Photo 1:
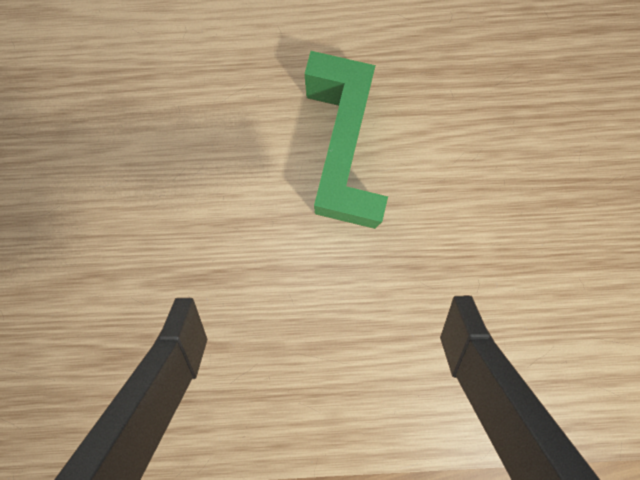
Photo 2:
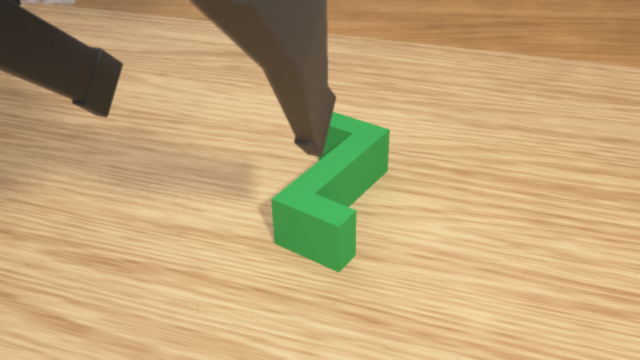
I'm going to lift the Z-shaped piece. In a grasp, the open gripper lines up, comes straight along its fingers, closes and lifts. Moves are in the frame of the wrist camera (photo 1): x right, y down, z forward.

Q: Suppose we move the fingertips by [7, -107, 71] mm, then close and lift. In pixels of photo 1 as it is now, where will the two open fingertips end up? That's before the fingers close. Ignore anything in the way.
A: [260, 84] and [411, 82]

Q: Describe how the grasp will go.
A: The fingers miss it, and close on air.

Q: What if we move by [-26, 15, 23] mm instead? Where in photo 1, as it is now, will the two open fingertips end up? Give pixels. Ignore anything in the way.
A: [153, 344] and [357, 343]

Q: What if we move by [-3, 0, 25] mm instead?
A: [215, 304] and [415, 303]

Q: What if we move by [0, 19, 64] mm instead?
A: [243, 327] and [400, 326]

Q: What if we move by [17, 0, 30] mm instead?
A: [266, 302] and [460, 301]
